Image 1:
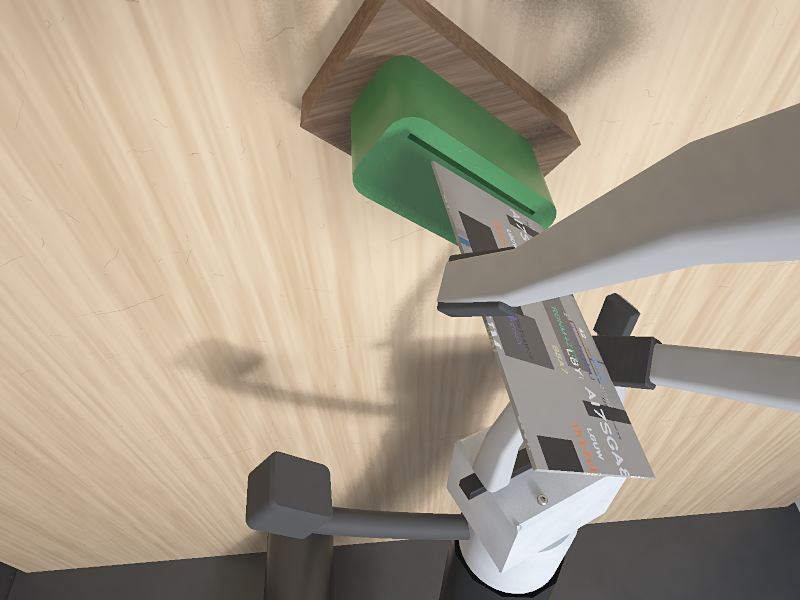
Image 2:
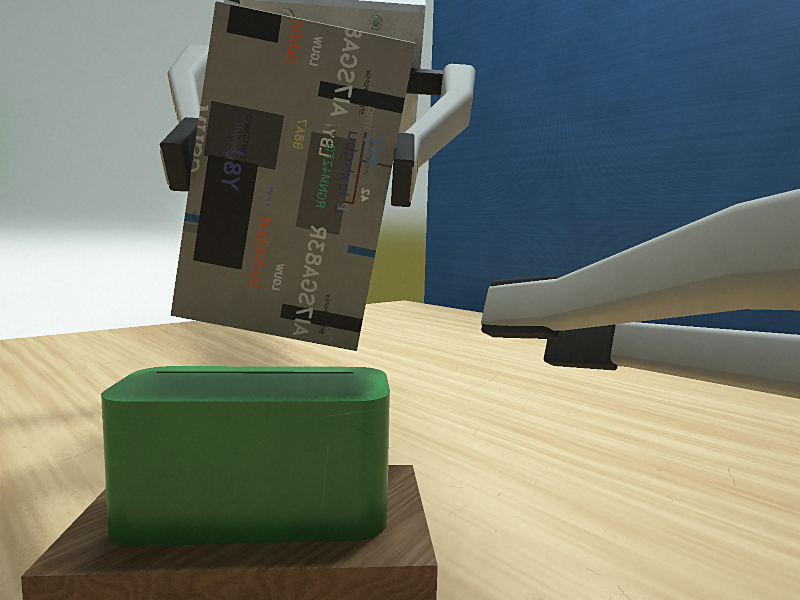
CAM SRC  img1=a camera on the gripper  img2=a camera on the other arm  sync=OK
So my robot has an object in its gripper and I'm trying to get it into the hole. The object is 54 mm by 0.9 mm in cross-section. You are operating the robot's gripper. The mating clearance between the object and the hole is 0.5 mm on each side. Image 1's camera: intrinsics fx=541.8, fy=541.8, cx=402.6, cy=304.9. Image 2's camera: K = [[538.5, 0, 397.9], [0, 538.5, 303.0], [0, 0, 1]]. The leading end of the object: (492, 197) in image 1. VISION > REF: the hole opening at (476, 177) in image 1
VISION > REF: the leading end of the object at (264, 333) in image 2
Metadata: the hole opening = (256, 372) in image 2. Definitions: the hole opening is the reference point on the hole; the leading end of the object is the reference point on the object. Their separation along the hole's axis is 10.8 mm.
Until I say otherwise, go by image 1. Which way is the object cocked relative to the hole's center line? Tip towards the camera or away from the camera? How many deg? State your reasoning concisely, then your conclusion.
If it were straight, the object would be seen about 42° from end-on
It's seen about 50° from end-on
Its rear end leans 50 - 42 = 8° away from the camera, so its tip points towards the camera
So: Towards, 8°
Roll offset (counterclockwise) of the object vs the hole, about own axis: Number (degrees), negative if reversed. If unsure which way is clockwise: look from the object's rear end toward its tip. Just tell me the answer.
-4
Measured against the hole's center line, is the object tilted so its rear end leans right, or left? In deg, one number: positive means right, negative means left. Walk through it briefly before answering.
Tip at (492, 197)
50 mm back along its center line: (548, 337)
If it were straight, that would be at (528, 328)
The difference has a component of 17.6 px right
At about 4.05 px/mm, that's 17.6 / 4.05 = 4.3 mm
Its rear end leans asin(4.3 / 50) = 5° that way, so its tip points left
So: 5
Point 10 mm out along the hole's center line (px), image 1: (481, 198)
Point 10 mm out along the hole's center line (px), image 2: (256, 338)
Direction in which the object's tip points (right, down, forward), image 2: [-0.19, 0.97, 0.13]
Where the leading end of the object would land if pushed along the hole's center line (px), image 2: (264, 370)
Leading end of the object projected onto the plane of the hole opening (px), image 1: (485, 175)
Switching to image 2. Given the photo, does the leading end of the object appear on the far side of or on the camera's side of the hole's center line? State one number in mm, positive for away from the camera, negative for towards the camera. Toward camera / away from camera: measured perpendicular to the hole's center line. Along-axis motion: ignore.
2.2
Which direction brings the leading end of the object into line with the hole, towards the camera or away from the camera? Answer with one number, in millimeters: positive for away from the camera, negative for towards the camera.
-2.2
